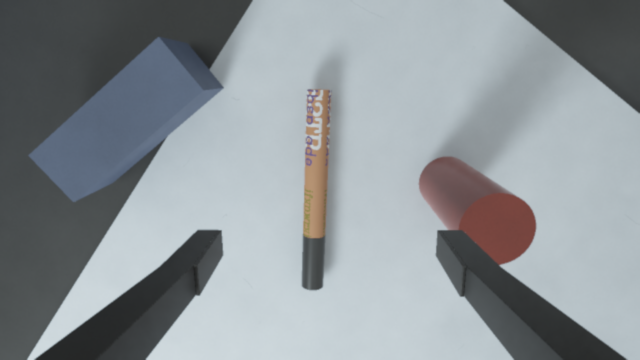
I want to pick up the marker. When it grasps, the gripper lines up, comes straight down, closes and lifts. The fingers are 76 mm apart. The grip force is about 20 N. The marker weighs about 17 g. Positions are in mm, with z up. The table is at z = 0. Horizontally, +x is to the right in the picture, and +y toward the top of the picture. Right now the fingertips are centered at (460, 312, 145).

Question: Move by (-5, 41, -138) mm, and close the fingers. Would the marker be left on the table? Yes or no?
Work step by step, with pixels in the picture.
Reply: Open fingertips: (263, 101) and (379, 100)
Their height above the table: 7 mm
Way in: clear.
The fingers overlap it by 9 mm from their tips.
Width at the pads: 16 mm
Once gripped, the pads press on it head-on.
Weight: about 17 g
Center of mass: (315, 193), 63 mm horizontally from the middle of where it's gripped
The pads can hold that.
Answer: No
